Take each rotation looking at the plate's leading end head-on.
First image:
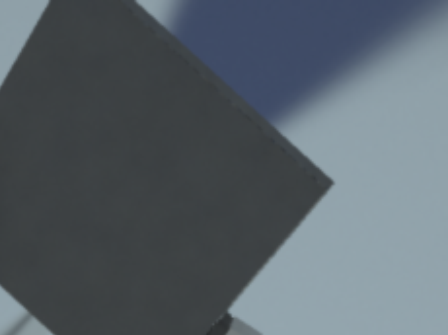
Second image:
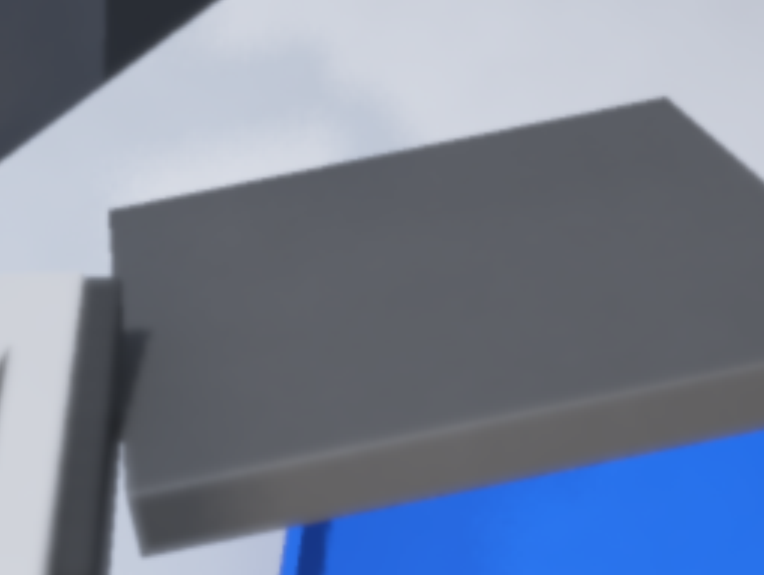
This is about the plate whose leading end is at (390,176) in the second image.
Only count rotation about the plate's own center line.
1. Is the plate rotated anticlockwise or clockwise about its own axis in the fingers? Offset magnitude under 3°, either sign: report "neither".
clockwise
